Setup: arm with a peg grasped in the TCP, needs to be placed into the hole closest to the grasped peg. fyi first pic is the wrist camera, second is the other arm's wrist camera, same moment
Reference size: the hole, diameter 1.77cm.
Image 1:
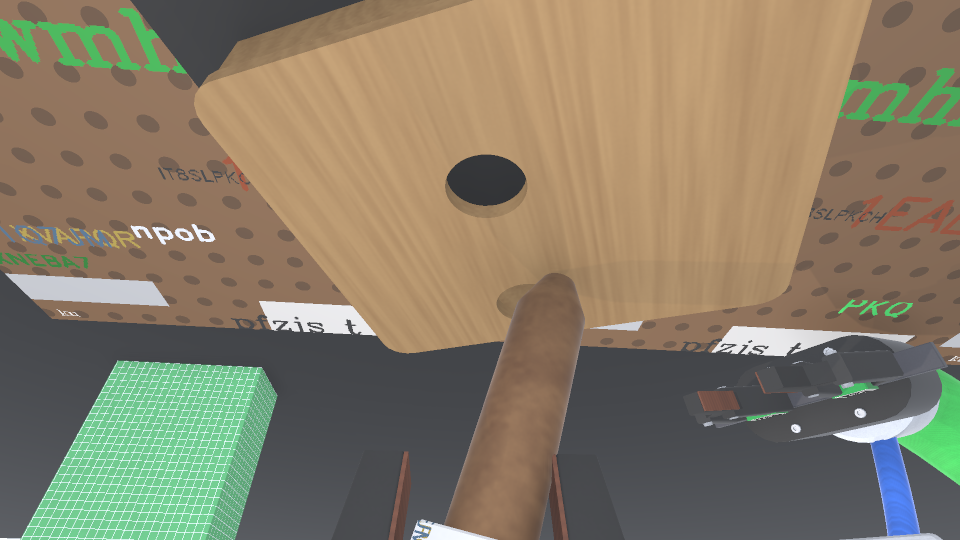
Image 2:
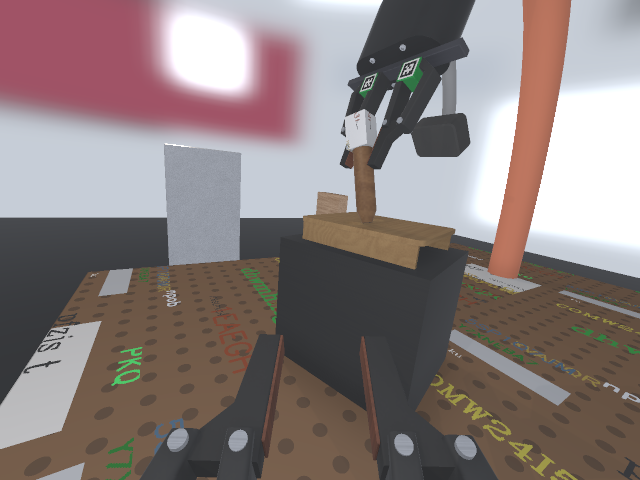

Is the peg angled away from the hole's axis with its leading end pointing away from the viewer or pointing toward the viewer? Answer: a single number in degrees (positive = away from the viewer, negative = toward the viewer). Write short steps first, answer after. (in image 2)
If it were straight, the peg would be seen about 82° from end-on
It's seen about 94° from end-on
Its back end leans 94 - 82 = 12° away from the viewer, so its leading end points toward the viewer
Answer: -12
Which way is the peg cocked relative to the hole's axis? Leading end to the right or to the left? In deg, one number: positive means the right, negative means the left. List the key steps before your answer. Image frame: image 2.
Leading end at (367,222)
50 mm back along its center line: (363,166)
If it were straight, that would be at (374,163)
The difference has a component of 10.8 px to the left
At about 1.18 px/mm, that's 10.8 / 1.18 = 9.2 mm
Its back end leans asin(9.2 / 50) = 11° that way, so its leading end points to the right
Answer: +11
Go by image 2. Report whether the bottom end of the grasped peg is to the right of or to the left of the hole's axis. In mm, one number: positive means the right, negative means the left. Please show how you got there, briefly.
Leading end at (367,222), hole at (353,223)
Gap along the axis ≈ 1.4 mm
Pushed straight in, it lands at (367,224)
Its miss has a component of 14.0 px to the right
Scale that way ≈ 1.15 px/mm
Offset = 14.0 / 1.15 = 12.2 mm
Answer: +12.2
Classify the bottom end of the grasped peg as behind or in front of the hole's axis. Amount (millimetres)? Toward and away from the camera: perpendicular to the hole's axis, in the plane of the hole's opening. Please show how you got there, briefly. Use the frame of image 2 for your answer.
Image 2: leading end at (367,222), hole at (353,223)
Image 1: leading end at (558,284), hole at (528,303)
Let g be the gap along the axis, d the offset away from image 2's camera, and s the offset to the right in image 2
s ≈ 12.2 mm
In image 2 it looks 1.7 mm out along the axis: 0.99 g + 0.15 d = 1.7
In image 1 it looks 8.0 mm across the axis (right is positive): -0.64 d + 0.77 s = 8.0
Solving: g = 1.4 mm, d = 2.2 mm
Answer: 2.2 mm behind
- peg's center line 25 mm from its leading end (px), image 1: (536,365)
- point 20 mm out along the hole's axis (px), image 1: (532,367)
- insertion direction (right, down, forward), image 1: [0.02, -0.77, 0.64]
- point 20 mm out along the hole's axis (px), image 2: (355,200)
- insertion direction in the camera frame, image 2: [-0.09, 0.97, 0.22]
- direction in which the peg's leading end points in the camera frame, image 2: [0.06, 1.00, -0.02]
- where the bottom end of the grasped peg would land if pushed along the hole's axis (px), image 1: (557,280)
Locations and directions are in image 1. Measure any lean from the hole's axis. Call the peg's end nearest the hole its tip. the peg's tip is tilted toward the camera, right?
no
